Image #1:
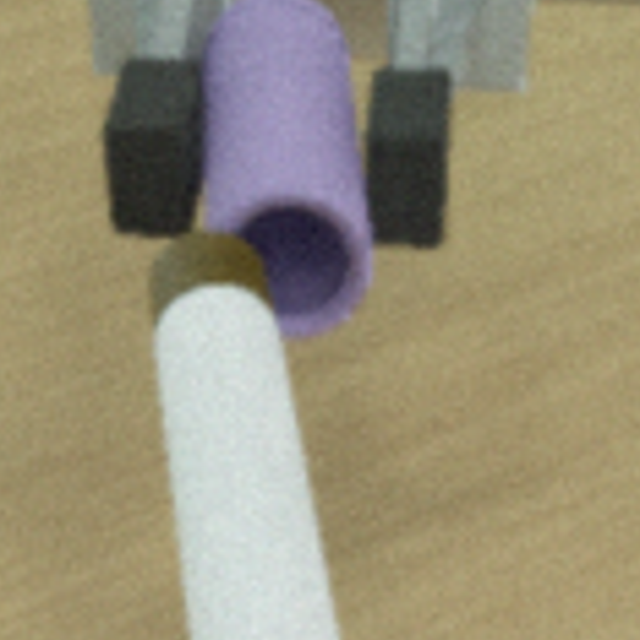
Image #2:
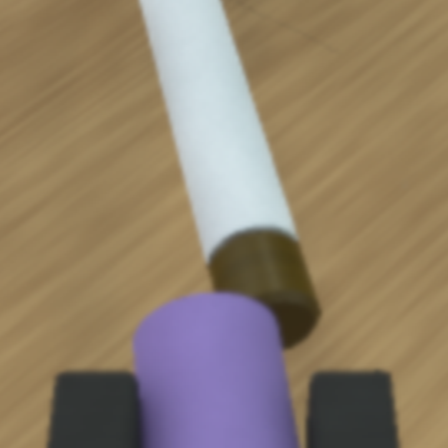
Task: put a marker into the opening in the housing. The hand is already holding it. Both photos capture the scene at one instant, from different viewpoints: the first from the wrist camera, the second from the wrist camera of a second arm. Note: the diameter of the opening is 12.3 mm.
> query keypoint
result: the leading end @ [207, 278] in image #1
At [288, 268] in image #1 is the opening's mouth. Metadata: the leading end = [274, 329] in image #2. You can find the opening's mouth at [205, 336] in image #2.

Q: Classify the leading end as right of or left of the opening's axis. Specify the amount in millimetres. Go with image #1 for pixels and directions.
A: 8 mm left
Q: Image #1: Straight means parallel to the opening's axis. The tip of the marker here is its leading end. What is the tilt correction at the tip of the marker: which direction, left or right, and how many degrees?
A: Right, 5°
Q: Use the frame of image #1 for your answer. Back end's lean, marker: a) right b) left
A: a
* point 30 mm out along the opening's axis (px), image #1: [299, 445]
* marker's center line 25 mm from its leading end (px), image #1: [230, 424]
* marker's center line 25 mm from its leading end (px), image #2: [232, 182]
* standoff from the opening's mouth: 1 mm
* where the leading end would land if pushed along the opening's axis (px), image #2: [275, 332]
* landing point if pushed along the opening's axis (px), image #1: [207, 275]
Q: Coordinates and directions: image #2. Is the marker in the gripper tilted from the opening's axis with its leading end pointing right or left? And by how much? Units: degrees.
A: 5° right
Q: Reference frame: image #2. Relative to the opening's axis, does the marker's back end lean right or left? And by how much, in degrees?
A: 5° left
